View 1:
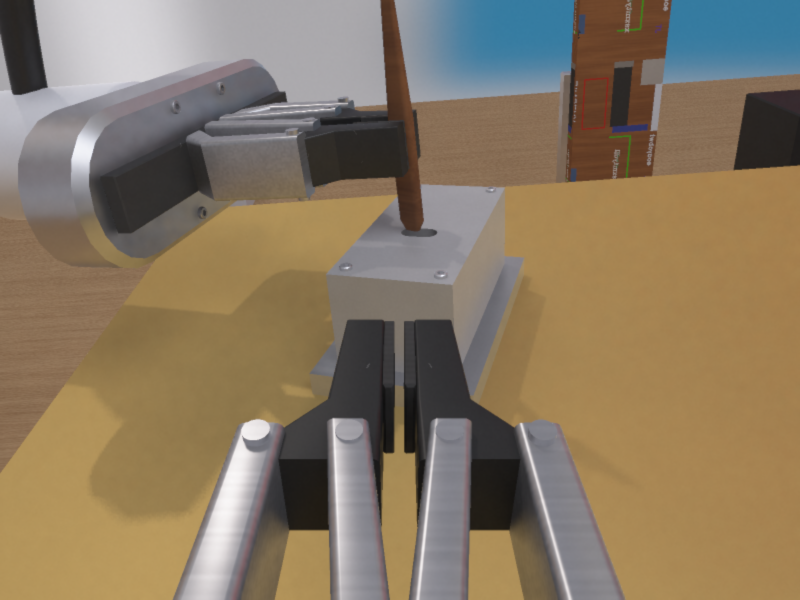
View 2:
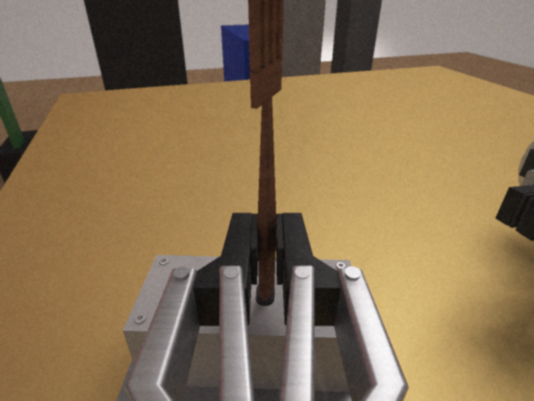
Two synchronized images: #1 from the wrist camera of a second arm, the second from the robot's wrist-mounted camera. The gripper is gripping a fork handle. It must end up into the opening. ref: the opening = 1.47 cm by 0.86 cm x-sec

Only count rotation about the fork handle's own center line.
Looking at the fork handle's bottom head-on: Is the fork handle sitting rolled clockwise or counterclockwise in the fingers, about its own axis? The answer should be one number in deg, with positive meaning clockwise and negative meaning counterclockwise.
-24
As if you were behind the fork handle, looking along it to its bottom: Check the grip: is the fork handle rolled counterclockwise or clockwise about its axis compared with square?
clockwise
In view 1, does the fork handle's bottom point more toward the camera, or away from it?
away
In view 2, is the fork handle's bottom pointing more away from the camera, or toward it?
away
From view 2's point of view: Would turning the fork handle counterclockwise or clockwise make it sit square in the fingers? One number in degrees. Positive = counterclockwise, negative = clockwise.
+24
